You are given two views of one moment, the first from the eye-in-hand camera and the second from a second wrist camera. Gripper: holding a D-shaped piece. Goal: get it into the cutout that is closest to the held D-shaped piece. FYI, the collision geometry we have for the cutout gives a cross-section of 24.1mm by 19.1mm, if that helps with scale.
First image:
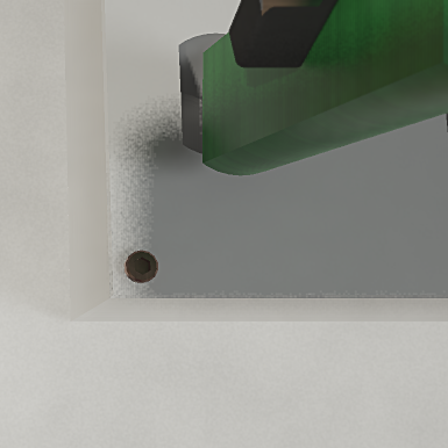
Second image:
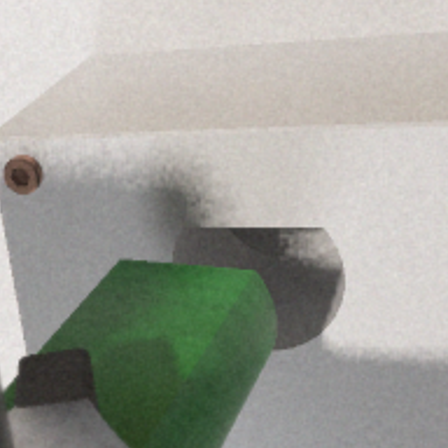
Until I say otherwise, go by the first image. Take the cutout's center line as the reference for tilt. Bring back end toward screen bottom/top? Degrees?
Toward screen top, 8°
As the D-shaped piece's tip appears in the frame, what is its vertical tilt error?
Tip tilted up
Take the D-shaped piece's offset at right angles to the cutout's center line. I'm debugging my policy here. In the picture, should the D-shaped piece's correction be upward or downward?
Upward
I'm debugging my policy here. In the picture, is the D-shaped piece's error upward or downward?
Downward
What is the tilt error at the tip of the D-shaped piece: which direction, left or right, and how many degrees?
Left, 2°
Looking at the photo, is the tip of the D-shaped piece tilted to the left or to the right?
To the left.
